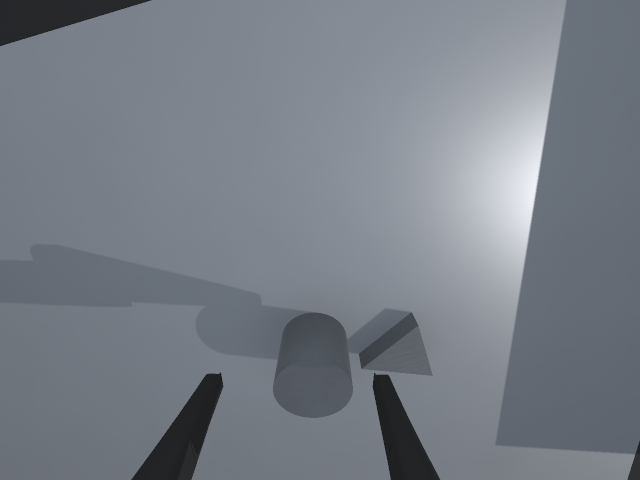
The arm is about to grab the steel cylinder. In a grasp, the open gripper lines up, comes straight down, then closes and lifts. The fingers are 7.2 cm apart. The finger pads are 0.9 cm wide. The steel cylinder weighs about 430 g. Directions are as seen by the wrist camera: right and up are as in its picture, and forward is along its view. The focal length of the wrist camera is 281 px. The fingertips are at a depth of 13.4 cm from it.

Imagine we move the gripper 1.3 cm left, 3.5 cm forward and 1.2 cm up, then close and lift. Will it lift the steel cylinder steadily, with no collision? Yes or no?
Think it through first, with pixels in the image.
Open fingertips: (220, 330) and (340, 330)
Their height above the table: 1.2 cm
Way in: a finger hits the steel cylinder at (344, 370).
Answer: No

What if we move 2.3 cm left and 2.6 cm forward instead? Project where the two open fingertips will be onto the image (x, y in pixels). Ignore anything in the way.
(197, 357) and (324, 357)

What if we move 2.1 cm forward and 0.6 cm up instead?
(235, 349) and (365, 350)

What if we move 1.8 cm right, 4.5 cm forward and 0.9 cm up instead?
(274, 330) and (387, 330)

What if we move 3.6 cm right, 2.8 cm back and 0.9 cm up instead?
(292, 392) and (483, 393)

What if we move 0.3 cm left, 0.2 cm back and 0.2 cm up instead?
(215, 376) and (367, 376)

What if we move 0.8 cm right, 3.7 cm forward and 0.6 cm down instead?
(256, 358) and (374, 359)

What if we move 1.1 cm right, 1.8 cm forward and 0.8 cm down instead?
(254, 378) and (387, 378)
